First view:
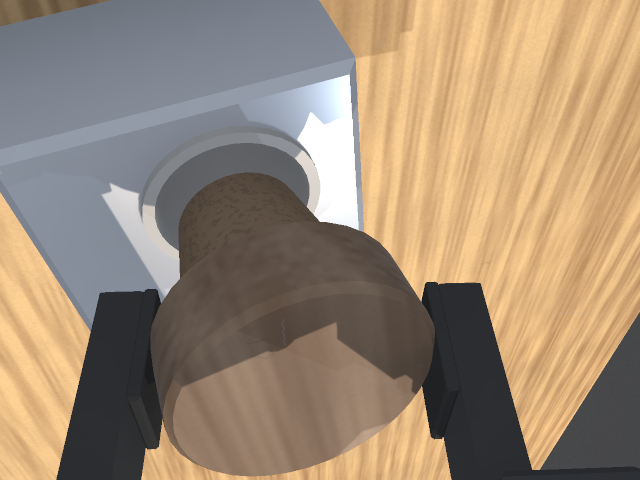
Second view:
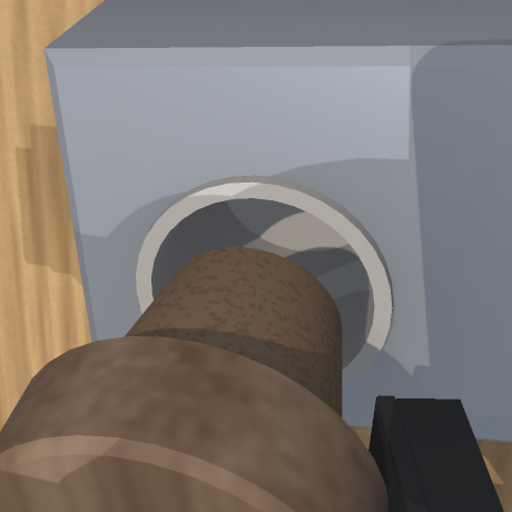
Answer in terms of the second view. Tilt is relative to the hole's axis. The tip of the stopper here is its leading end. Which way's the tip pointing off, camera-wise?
Toward the camera.
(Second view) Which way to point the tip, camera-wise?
Away from the camera.
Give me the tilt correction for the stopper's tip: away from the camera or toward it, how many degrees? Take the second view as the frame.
Away from the camera, 7°
